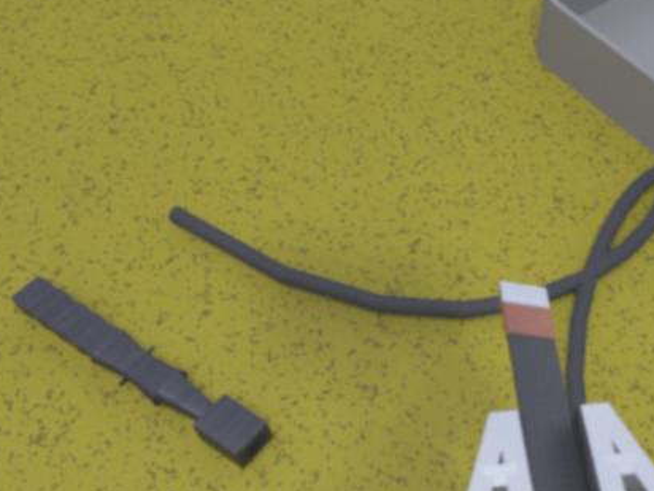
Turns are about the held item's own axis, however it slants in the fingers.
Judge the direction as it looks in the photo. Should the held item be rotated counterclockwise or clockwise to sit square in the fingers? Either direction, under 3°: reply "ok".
counterclockwise
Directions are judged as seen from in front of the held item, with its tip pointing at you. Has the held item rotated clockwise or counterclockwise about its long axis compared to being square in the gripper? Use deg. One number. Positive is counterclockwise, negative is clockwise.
18
